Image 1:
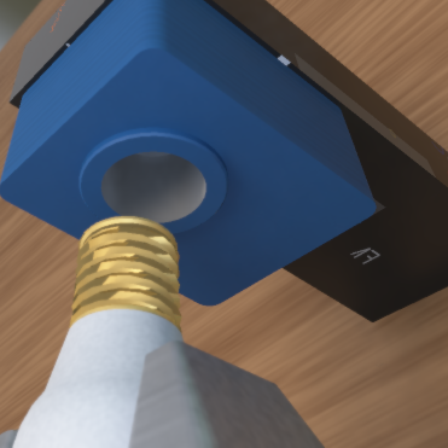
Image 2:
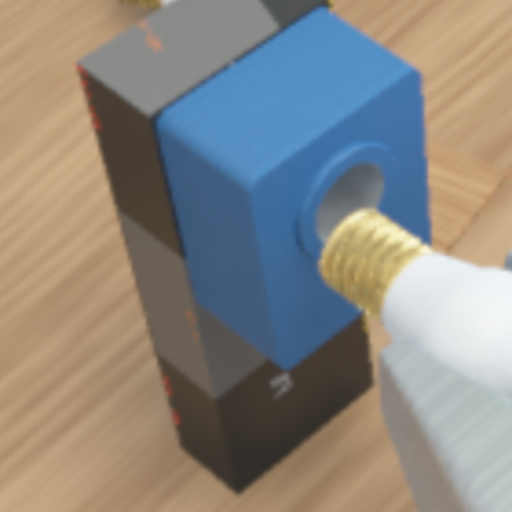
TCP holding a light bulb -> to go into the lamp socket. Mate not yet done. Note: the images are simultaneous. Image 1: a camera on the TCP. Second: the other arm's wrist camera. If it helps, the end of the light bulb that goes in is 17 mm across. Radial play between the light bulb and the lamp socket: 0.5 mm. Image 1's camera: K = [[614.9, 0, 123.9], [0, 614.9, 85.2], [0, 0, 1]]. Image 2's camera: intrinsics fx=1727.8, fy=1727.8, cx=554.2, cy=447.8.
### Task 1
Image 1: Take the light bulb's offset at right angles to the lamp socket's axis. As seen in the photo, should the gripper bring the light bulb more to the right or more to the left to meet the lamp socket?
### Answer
It should bring it more to the right.
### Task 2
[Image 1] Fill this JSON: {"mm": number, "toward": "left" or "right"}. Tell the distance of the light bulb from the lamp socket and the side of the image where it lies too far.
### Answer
{"mm": 4.0, "toward": "left"}
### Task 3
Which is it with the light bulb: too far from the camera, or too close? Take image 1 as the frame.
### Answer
Too far from the camera, 5.9 mm.
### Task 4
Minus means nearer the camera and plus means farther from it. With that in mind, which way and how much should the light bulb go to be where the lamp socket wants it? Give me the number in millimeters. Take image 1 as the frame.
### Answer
-5.9 mm
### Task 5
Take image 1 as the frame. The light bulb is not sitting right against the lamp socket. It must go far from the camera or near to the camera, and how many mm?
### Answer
Near to the camera, by 5.9 mm.
